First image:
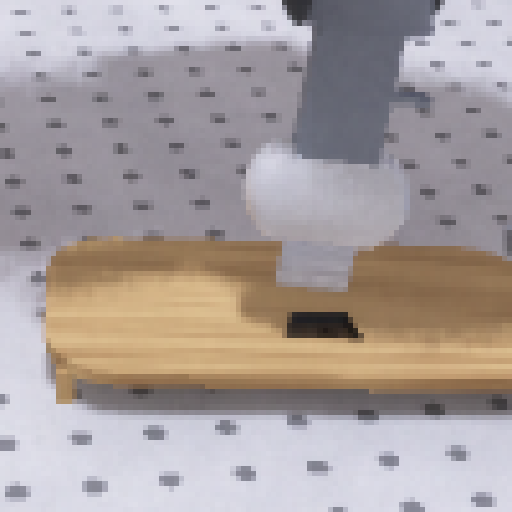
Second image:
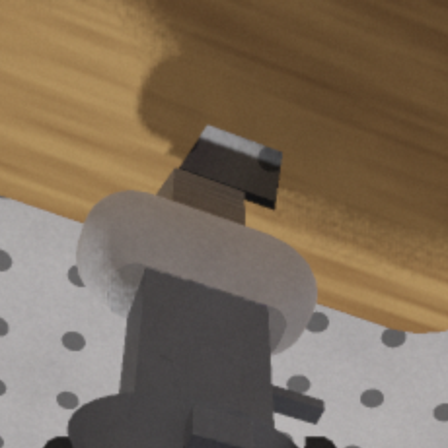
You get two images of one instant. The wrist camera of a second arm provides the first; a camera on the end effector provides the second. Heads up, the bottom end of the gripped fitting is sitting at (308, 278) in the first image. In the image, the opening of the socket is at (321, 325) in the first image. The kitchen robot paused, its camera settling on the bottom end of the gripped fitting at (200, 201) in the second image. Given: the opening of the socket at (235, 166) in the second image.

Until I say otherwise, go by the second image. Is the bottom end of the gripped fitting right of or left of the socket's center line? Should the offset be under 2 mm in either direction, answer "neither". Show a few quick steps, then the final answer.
Tip at (200, 201), socket at (235, 166)
Gap along the axis ≈ 10.2 mm
Pushed straight in, it lands at (207, 163)
Its miss has a component of 27.4 px left
Scale that way ≈ 7.7 px/mm
Offset = 27.4 / 7.7 = 3.6 mm
So: Left
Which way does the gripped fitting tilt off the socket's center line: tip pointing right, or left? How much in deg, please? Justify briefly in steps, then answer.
Tip at (200, 201)
30 mm back along its center line: (196, 343)
If it were straight, that would be at (174, 341)
The difference has a component of 22.3 px right
At about 9.67 px/mm, that's 22.3 / 9.67 = 2.3 mm
Its rear end leans asin(2.3 / 30) = 4° that way, so its tip points left
So: Left, 4 deg
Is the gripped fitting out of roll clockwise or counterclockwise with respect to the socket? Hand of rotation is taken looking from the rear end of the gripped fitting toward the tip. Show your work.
Across its tip, its midline runs from (156, 186) to (243, 216)
Matched to the socket, that would run from (155, 187) to (244, 215)
So it's rolled about 2° clockwise
So: Clockwise
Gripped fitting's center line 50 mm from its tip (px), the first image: (364, 7)
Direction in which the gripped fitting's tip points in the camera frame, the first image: [-0.15, 0.85, 0.50]
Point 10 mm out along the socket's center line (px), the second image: (229, 203)
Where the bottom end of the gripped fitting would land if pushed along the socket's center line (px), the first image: (302, 328)
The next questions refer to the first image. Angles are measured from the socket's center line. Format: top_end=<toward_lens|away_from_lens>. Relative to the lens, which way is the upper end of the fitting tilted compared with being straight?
top_end=away_from_lens
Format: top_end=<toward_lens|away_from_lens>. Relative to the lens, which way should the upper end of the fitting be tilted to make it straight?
top_end=toward_lens
